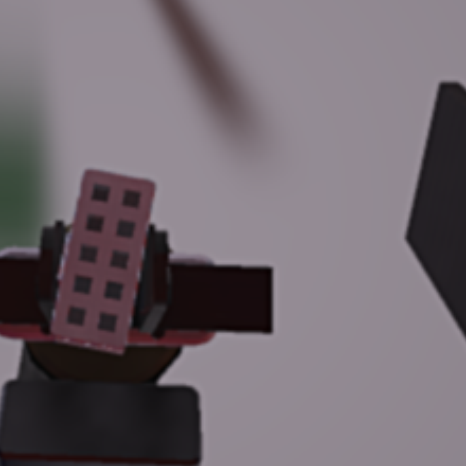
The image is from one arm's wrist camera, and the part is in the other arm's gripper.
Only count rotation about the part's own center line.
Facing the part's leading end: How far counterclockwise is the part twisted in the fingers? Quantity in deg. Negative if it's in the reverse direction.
-9
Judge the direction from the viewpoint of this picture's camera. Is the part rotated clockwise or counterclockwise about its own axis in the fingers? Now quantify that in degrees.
clockwise, 9°
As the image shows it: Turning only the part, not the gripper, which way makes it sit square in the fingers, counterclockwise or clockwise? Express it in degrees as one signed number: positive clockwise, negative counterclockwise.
-9
